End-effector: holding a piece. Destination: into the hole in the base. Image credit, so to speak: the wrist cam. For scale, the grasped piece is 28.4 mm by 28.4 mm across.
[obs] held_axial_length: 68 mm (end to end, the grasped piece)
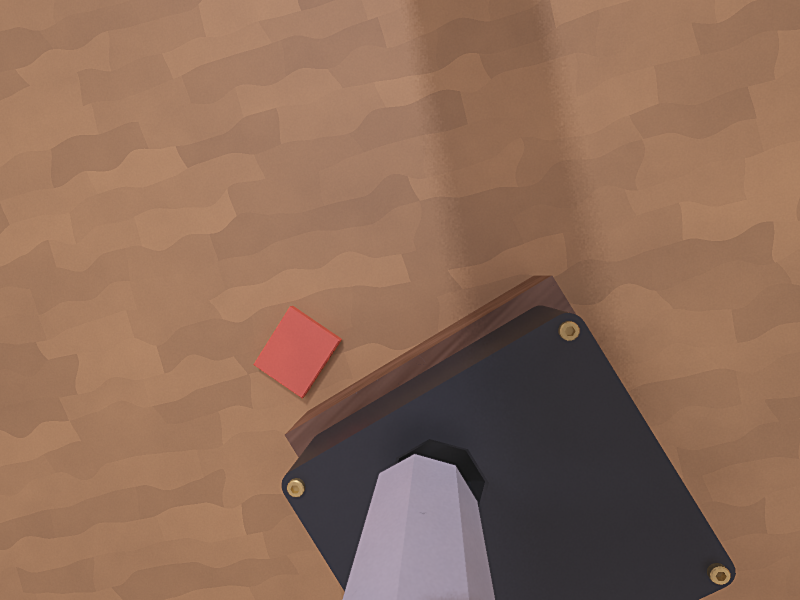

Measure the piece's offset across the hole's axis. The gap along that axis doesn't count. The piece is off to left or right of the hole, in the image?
Left
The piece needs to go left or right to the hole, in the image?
Right
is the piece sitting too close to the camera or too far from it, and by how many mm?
too close to the camera, 3.5 mm
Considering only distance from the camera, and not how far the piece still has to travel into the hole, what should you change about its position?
Move it farther from the camera
